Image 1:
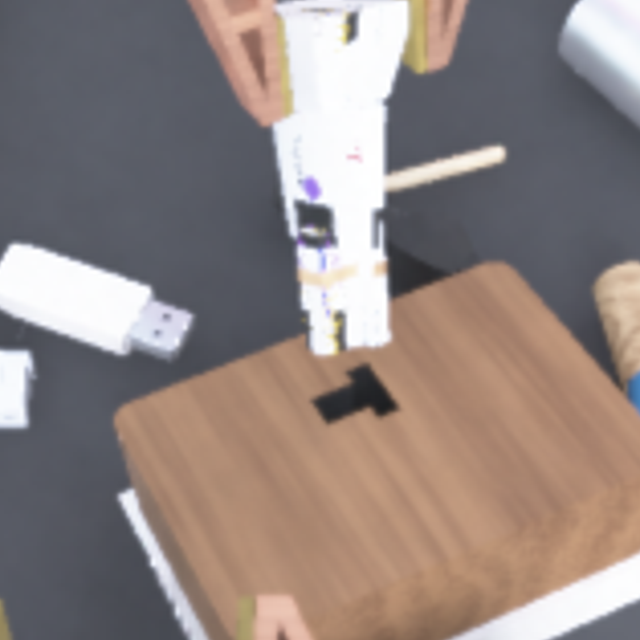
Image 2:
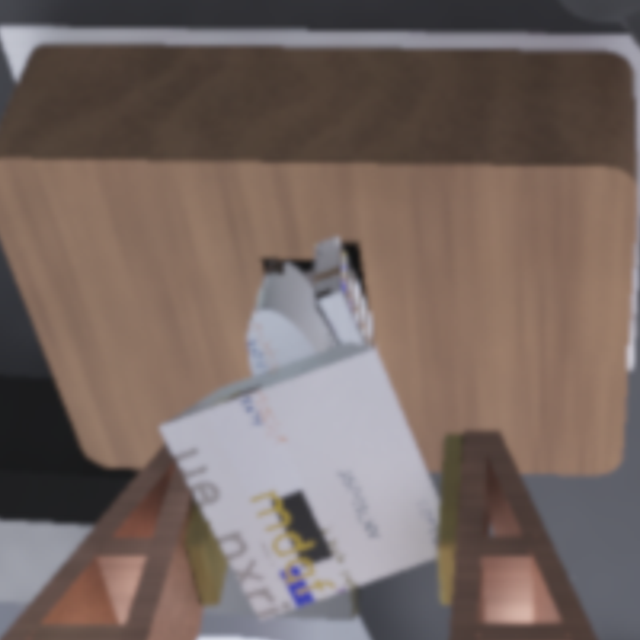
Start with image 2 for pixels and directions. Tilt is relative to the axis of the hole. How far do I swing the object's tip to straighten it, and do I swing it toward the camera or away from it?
25°, toward the camera

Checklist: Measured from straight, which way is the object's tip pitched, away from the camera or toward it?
The tip is pitched 25° away from the camera.

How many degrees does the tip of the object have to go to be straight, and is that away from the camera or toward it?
25°, toward the camera

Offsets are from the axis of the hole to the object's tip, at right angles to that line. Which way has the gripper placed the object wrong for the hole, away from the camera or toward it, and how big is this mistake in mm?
Toward the camera, 6 mm.

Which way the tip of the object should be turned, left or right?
It should be turned to the right.

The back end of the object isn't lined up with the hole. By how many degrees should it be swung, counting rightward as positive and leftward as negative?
-4°

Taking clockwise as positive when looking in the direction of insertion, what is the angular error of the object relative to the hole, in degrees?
-16°

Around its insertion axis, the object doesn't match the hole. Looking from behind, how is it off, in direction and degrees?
Counter-clockwise by 16°
